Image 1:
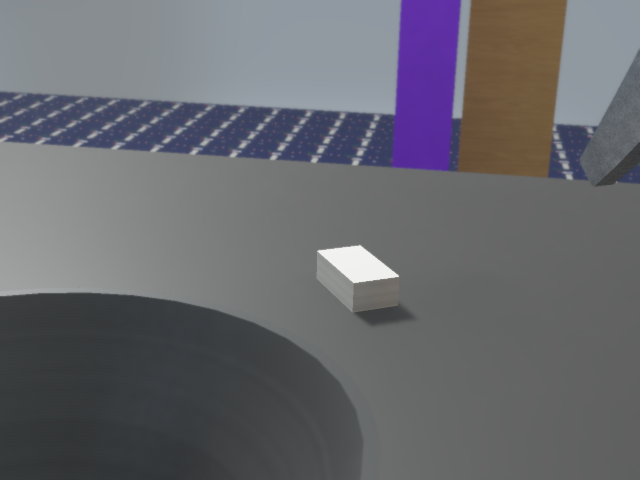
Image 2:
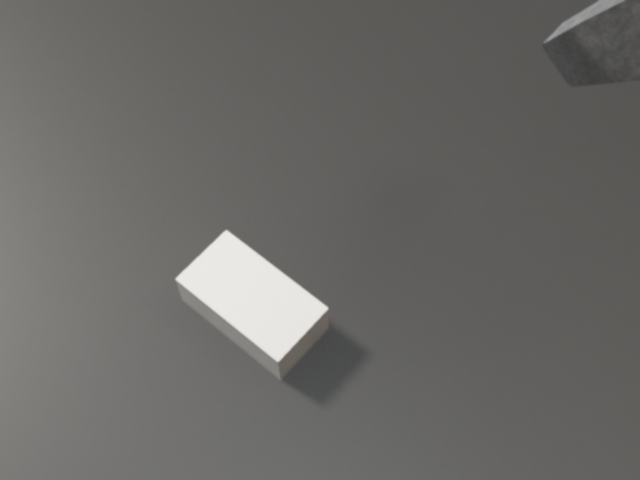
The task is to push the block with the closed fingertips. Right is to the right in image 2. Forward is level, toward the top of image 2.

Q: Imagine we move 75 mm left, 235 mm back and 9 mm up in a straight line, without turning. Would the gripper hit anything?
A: No.
